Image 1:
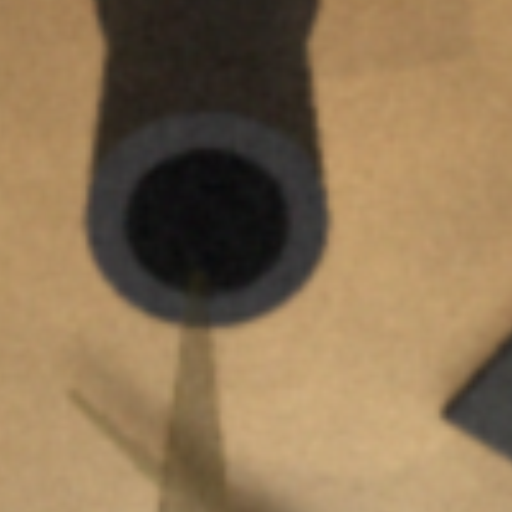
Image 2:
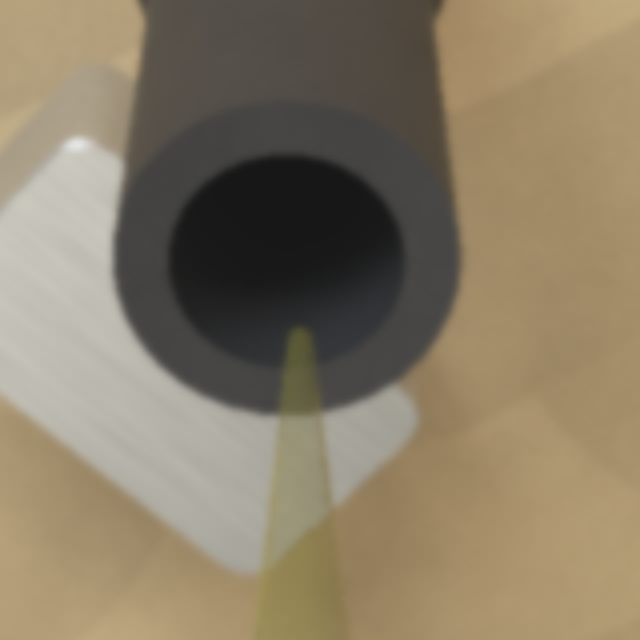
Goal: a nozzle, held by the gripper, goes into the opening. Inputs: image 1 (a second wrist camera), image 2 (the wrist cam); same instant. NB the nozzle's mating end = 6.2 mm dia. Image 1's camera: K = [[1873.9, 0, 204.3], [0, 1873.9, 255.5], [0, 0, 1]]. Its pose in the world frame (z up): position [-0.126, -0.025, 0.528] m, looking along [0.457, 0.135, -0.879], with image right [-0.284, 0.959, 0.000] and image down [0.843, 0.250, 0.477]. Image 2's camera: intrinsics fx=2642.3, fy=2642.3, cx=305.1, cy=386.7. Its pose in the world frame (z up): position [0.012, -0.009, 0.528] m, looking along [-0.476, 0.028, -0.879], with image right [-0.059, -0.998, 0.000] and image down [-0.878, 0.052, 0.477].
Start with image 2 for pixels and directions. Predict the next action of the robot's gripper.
It's lined up and straight, so slide it straight in.
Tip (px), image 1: (197, 276)
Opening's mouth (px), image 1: (207, 223)
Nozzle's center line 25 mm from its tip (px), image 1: (194, 454)
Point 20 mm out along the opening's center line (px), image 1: (207, 346)
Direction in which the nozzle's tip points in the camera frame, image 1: [0.00, -0.48, 0.88]
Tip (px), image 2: (300, 338)
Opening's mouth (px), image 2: (286, 263)
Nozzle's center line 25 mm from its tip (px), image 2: (301, 580)
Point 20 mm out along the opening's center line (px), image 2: (284, 429)
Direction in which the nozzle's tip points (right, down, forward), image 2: [0.00, -0.48, 0.88]
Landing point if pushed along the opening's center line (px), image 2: (300, 263)
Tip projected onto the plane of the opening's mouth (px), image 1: (197, 220)
